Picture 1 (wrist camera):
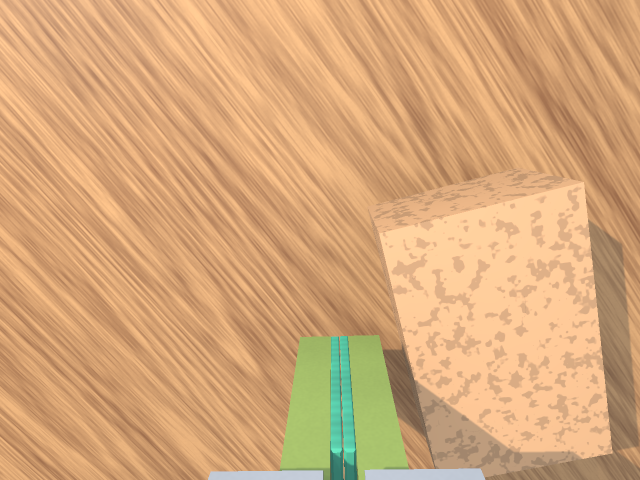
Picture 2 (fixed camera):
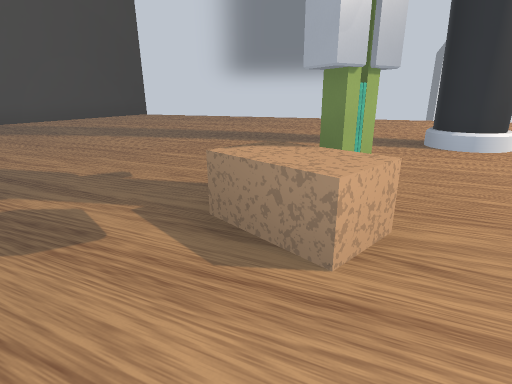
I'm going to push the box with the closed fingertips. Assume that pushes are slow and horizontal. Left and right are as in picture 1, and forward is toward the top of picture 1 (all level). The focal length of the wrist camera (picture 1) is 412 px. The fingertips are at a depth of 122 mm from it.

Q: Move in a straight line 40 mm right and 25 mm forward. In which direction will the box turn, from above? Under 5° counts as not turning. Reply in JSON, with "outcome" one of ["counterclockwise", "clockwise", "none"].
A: {"outcome": "clockwise"}

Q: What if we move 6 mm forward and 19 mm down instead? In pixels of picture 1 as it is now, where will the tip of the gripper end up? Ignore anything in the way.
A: [339, 314]
